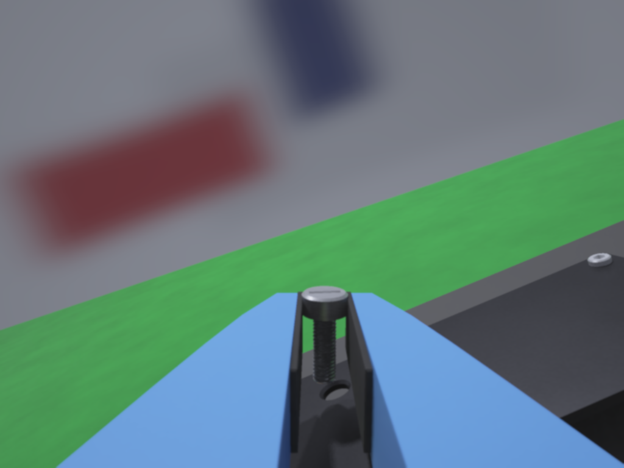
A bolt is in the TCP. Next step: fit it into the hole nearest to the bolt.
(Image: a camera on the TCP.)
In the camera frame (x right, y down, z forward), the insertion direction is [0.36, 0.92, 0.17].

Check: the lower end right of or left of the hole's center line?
left
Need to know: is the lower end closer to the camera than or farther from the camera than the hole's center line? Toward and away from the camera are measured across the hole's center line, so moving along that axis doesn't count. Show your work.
Lower end at (324, 378), hole at (334, 389)
Gap along the axis ≈ 7.4 mm
Pushed straight in, it lands at (334, 403)
Its miss has a component of 12.5 px closer to the camera
Scale that way ≈ 1.96 px/mm
Offset = 12.5 / 1.96 = 6.4 mm
Answer: closer
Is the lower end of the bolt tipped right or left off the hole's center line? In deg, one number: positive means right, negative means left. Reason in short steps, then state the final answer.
Lower end at (324, 378)
20 mm back along its center line: (324, 303)
If it were straight, that would be at (295, 308)
The difference has a component of 28.8 px right
At about 4.06 px/mm, that's 28.8 / 4.06 = 7.1 mm
Its top leans asin(7.1 / 20) = 21° that way, so its lower end points left
Answer: -21
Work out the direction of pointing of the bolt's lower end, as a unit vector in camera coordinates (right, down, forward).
[0.00, 0.99, 0.17]
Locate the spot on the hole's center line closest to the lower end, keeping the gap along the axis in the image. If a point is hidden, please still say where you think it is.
(325, 366)
